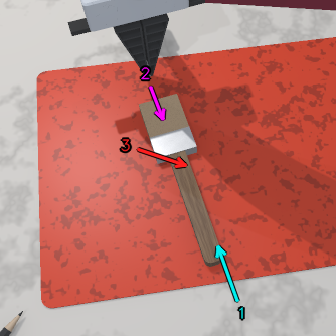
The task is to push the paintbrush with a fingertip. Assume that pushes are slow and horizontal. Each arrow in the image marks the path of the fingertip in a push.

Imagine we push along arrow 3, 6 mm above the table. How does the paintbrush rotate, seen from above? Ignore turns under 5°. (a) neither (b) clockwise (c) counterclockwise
a
